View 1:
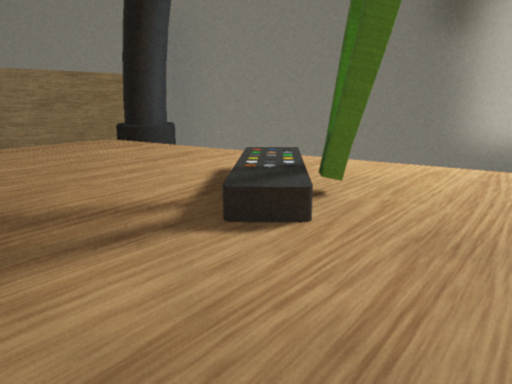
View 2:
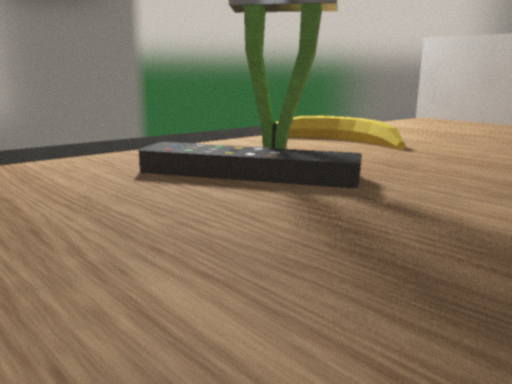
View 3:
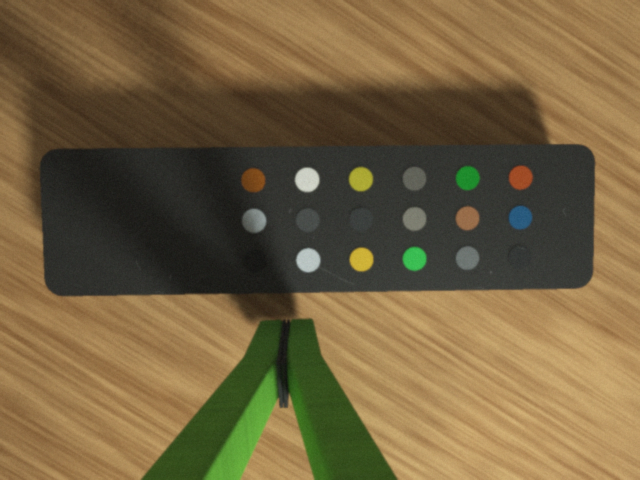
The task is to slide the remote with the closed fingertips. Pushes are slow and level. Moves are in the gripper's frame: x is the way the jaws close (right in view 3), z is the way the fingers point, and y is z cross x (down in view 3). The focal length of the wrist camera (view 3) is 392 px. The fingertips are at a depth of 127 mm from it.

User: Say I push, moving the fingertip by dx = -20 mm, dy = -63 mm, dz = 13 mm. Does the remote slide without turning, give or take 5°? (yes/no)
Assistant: no
